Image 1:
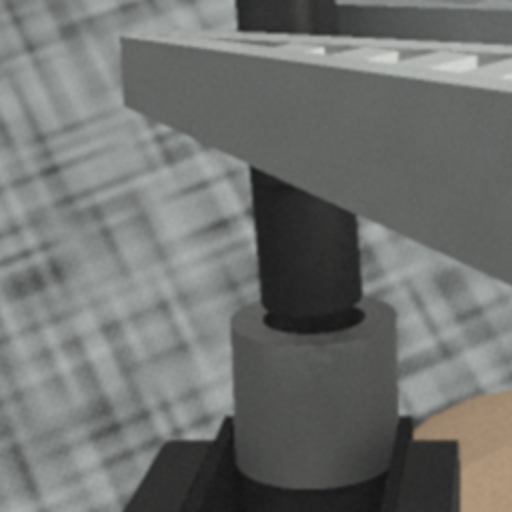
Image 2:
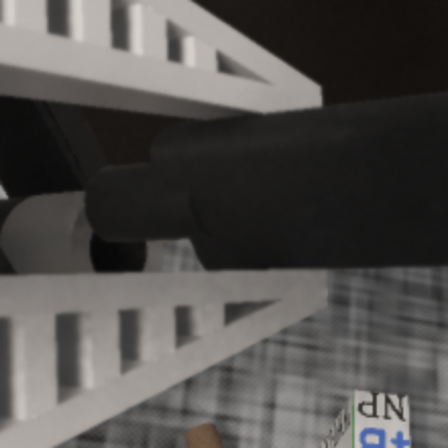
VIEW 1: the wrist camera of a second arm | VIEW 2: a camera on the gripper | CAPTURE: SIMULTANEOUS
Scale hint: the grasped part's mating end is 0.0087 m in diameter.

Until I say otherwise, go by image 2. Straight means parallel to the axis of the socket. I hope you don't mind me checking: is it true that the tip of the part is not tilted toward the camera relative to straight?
No
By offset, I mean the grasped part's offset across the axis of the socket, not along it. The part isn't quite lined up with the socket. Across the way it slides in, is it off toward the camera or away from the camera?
toward
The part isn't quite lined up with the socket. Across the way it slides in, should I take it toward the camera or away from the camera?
away
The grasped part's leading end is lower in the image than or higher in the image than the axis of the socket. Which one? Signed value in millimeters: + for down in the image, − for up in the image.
-5
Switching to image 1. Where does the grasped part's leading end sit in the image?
[312, 302]
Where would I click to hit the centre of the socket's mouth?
[314, 317]
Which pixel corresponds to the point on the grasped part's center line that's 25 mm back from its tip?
[288, 8]
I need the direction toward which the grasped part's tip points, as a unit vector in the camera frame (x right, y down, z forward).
[0.06, 0.98, 0.19]
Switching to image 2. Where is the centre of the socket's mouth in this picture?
[119, 250]
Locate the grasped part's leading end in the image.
[110, 204]
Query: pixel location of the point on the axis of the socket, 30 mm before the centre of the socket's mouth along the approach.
[320, 241]
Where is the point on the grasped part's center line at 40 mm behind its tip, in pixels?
[423, 183]
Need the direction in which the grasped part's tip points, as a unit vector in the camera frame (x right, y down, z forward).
[-0.86, 0.02, 0.52]
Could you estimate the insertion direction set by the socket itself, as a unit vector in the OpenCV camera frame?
[-0.82, 0.02, 0.57]
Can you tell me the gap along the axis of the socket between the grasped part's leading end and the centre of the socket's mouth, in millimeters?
4 mm
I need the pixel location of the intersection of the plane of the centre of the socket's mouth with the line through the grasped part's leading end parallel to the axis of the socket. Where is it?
[88, 206]
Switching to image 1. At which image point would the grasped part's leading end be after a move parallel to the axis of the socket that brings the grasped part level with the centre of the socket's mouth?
[313, 343]
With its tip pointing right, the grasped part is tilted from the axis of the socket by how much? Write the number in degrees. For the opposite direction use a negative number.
3
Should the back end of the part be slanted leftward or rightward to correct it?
It should be slanted rightward.
